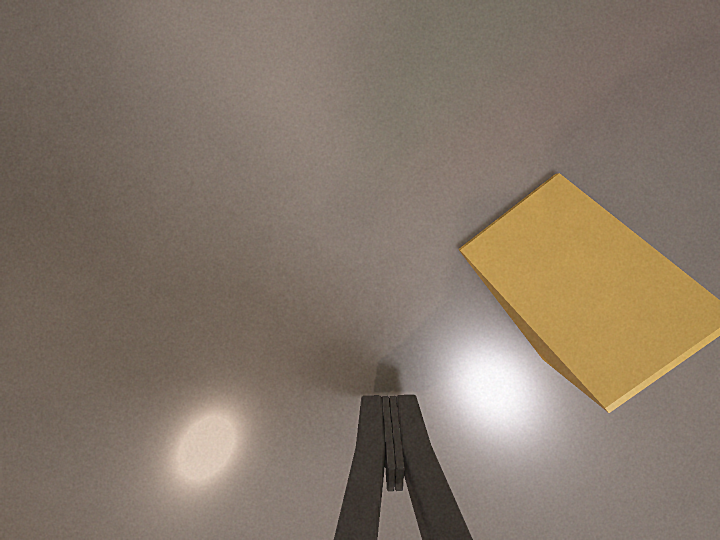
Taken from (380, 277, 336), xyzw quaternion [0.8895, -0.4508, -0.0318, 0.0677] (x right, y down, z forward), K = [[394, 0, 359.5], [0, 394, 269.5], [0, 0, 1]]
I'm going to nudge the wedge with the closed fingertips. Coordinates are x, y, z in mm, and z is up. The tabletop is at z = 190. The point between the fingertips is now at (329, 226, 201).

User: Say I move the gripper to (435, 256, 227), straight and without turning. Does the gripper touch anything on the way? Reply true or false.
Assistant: false

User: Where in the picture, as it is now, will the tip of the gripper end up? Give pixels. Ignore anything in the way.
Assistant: (547, 88)
